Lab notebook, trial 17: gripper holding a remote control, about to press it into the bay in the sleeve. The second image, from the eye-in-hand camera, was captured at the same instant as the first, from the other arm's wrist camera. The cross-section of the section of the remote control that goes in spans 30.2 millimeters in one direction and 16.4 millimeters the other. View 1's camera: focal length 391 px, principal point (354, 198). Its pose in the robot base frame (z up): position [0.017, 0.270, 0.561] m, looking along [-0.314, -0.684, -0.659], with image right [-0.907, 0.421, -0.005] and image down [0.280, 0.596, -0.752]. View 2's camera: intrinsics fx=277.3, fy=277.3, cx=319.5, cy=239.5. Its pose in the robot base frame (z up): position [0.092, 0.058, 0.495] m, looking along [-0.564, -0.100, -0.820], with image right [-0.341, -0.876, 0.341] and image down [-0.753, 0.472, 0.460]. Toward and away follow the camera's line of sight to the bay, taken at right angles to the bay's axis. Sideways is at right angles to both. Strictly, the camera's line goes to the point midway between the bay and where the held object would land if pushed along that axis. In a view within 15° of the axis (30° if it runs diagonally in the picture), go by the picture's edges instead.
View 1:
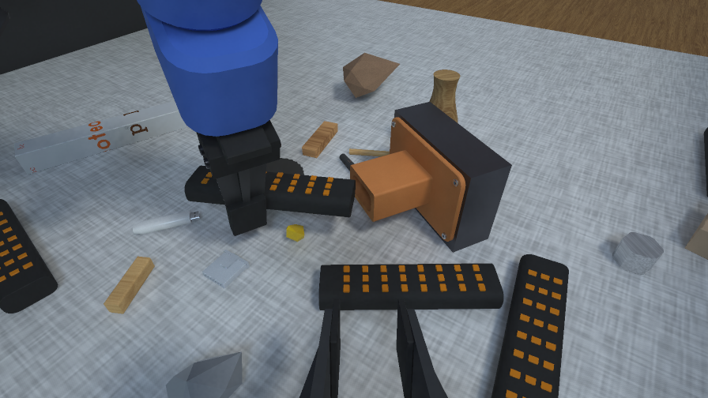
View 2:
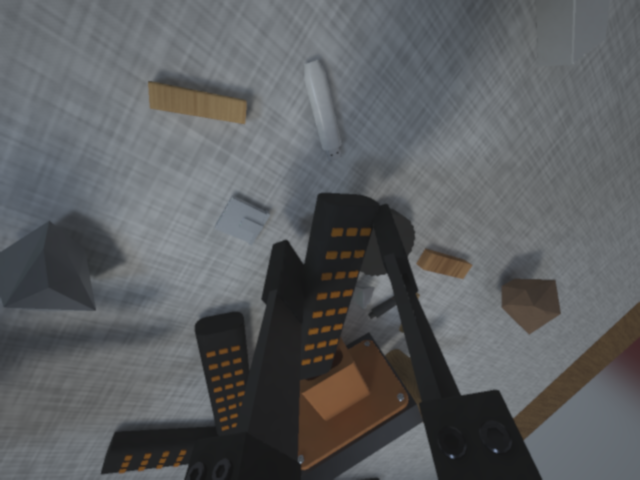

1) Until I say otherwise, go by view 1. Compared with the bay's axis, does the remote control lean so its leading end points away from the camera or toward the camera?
Toward
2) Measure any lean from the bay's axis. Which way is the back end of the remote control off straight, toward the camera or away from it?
Away from the camera, by 24.0°.
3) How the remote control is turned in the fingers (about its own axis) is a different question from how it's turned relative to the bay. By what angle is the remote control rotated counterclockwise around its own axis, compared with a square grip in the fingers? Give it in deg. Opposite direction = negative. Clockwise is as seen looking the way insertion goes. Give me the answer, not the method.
29.4
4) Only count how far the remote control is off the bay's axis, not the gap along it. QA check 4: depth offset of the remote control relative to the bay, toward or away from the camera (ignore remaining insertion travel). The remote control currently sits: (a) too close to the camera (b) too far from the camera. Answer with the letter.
a
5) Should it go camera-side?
No.
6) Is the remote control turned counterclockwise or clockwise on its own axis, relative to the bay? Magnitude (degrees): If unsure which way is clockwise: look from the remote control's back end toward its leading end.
3.1 degrees counterclockwise
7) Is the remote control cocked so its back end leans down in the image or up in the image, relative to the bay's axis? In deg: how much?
22.5 degrees up
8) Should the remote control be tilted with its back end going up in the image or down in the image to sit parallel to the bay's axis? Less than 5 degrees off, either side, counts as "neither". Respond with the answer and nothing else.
Down
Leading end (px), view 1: (352, 198)
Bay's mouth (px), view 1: (361, 193)
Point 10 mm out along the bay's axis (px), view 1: (348, 196)
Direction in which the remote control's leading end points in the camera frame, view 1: [0.99, 0.10, -0.09]
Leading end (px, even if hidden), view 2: (307, 366)
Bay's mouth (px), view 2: (321, 361)
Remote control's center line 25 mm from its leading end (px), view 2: (314, 338)
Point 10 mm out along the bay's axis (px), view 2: (316, 354)
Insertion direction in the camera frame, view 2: [0.34, 0.75, 0.56]
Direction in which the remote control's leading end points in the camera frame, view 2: [-0.19, 0.88, 0.44]
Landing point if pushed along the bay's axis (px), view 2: (313, 374)
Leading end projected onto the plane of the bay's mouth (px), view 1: (366, 194)
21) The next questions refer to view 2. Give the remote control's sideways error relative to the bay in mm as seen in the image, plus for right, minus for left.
-8.8 mm
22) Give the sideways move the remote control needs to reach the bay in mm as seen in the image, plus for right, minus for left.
+8.8 mm
